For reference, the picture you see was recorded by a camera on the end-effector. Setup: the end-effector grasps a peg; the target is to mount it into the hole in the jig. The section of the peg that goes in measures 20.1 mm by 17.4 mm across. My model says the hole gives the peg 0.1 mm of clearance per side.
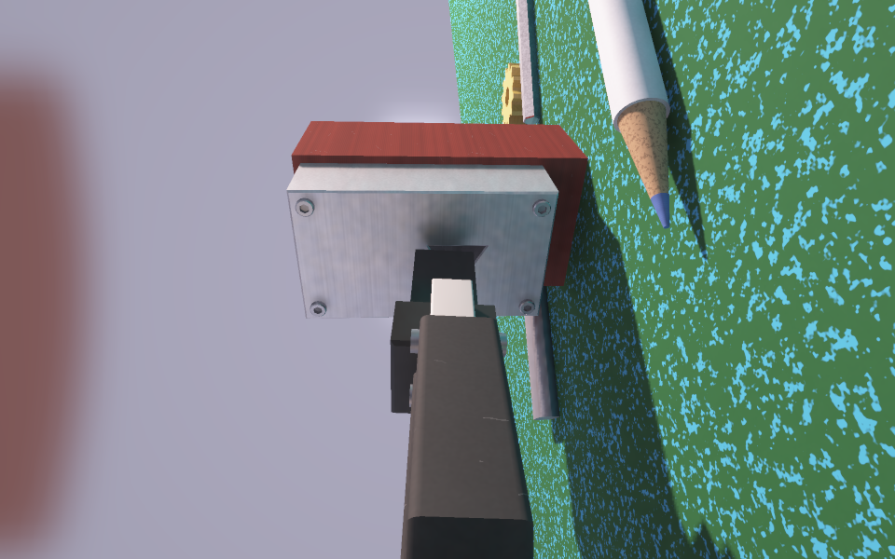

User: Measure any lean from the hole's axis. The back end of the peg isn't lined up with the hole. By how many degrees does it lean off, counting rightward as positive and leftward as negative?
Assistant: -4°
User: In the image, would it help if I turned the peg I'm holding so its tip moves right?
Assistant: No
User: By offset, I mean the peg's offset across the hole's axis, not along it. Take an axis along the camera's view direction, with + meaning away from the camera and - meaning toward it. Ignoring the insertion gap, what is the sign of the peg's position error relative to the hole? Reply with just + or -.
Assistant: -
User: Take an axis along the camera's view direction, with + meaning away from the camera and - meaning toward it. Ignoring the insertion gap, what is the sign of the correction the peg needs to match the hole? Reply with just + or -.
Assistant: +
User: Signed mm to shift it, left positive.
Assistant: -4.8 mm
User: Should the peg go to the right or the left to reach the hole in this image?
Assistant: The right
